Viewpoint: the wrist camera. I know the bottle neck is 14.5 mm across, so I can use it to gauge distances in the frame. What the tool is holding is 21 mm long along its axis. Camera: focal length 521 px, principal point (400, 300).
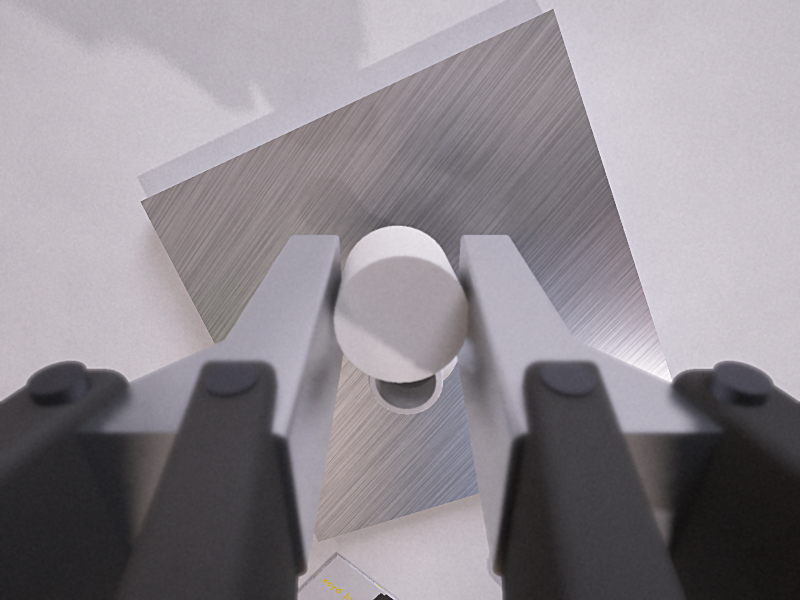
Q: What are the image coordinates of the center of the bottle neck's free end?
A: (405, 381)
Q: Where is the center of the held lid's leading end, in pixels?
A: (397, 278)
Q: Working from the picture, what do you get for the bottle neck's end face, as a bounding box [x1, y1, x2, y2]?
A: [368, 345, 443, 415]
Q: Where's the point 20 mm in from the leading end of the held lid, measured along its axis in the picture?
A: (401, 318)
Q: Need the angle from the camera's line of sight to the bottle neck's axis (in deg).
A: 25°
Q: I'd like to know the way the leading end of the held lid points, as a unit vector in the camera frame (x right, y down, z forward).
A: [-0.04, -0.33, 0.94]
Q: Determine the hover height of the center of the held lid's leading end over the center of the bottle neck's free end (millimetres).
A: 2.7 mm
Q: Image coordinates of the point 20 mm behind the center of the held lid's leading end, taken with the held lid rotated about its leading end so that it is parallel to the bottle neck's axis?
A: (383, 310)
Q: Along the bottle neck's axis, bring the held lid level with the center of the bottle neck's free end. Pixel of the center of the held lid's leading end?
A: (398, 275)
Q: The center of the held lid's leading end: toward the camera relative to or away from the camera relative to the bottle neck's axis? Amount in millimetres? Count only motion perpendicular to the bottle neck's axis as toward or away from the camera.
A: Toward, 20.0 mm
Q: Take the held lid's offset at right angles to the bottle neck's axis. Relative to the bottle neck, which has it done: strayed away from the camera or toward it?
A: toward
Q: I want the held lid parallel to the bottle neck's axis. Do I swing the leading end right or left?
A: Right
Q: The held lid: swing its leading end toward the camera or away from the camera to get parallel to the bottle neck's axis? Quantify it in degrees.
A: Away, 2°
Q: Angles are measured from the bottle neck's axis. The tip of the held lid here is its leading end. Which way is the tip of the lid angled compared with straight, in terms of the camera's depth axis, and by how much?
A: Toward the camera, 2°
